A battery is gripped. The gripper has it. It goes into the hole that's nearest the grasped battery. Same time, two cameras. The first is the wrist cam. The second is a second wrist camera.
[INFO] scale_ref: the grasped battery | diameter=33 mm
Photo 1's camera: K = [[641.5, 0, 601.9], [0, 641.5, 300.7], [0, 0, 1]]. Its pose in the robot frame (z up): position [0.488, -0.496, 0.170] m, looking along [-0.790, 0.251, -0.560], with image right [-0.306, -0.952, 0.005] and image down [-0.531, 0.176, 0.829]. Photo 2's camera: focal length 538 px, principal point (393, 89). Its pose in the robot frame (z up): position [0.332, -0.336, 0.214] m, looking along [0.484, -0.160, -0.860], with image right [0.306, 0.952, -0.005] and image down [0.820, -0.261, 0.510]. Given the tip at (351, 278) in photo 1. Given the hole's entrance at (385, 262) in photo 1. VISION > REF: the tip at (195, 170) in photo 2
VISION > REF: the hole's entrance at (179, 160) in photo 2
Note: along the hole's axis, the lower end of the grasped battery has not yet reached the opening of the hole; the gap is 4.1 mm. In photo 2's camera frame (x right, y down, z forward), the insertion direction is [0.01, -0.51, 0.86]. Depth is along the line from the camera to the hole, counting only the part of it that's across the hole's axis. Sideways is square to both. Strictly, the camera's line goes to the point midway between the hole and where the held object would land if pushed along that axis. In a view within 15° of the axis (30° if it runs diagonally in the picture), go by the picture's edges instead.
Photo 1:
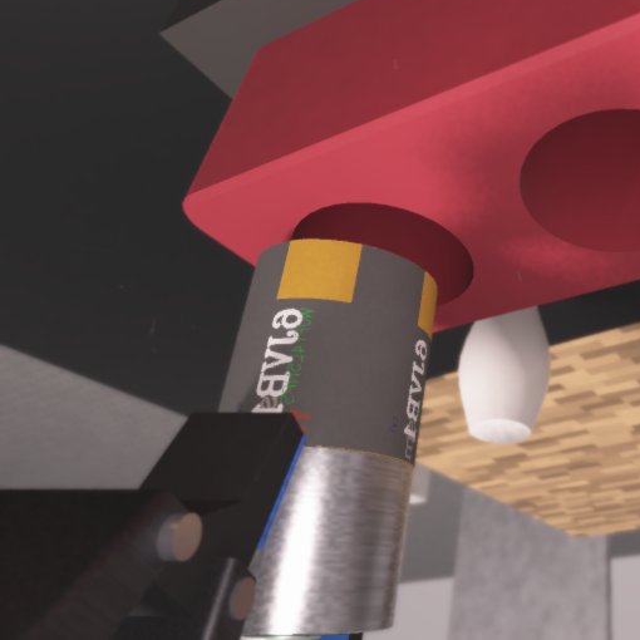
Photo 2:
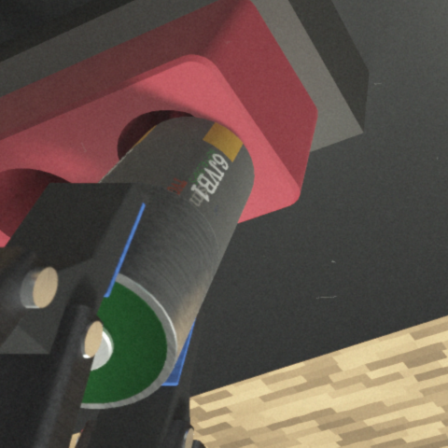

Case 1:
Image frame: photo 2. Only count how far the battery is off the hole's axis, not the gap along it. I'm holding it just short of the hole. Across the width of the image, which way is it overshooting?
To the right.
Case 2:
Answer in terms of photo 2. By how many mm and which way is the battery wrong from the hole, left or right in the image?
5 mm right
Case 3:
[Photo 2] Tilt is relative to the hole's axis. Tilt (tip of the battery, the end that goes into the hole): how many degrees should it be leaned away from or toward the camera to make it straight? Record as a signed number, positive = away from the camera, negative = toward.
-10°
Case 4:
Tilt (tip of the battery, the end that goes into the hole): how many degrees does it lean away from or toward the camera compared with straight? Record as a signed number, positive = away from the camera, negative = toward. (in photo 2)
10°
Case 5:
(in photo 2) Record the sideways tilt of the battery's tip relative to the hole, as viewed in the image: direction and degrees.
Right, 4°
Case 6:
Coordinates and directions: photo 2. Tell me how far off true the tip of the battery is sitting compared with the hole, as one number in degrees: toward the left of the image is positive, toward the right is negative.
-4°
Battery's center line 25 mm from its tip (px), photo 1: (327, 404)
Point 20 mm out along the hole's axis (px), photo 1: (365, 349)
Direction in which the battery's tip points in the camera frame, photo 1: [0.02, -0.92, 0.40]
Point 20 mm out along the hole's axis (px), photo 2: (152, 209)
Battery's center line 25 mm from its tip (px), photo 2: (160, 221)
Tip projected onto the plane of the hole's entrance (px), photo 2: (200, 161)
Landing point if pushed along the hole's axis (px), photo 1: (355, 261)
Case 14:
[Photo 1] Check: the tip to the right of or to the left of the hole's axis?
Left
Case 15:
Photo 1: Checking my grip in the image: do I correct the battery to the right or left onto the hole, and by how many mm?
Right, 5 mm
